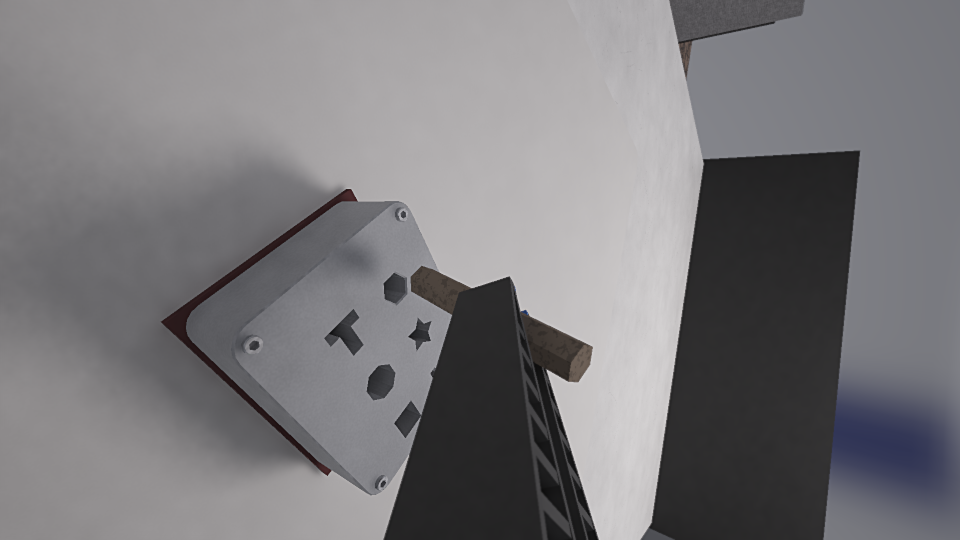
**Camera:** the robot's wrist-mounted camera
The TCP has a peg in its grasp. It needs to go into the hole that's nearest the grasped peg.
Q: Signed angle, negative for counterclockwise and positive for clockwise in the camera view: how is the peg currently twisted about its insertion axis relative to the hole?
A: -9°
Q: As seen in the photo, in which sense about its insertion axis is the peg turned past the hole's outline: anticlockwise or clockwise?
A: anticlockwise
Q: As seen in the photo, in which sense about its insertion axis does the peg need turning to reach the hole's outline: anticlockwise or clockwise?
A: clockwise
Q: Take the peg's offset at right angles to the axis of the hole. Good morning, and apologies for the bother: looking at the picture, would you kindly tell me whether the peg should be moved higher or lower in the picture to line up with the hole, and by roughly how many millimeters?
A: Lower, by 4.4 mm
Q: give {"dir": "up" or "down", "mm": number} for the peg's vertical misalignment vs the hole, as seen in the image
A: {"dir": "up", "mm": 4.4}
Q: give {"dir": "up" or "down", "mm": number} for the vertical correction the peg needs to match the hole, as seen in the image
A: {"dir": "down", "mm": 4.4}
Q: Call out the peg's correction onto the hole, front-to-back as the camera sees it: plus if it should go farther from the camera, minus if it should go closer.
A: +0.9 mm
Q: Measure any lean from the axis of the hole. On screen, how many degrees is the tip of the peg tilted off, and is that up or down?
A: 13°, up
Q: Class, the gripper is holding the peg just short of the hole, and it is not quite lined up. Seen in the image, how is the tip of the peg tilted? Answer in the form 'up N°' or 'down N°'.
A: up 13°
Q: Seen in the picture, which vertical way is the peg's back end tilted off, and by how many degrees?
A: Down, 13°
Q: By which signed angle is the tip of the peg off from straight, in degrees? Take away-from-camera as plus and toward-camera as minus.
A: +6°
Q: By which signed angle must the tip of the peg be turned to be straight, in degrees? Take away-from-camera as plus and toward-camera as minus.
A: -6°
